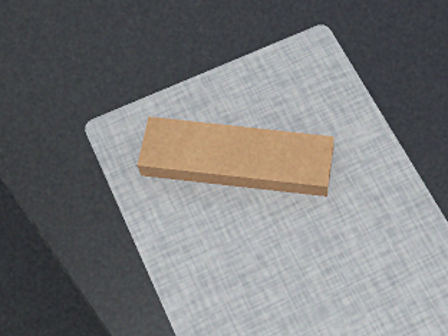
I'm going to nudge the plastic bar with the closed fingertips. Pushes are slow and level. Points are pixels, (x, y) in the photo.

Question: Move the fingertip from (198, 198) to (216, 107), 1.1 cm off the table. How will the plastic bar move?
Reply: It slides, and turns clockwise by about 50° (seen from above).
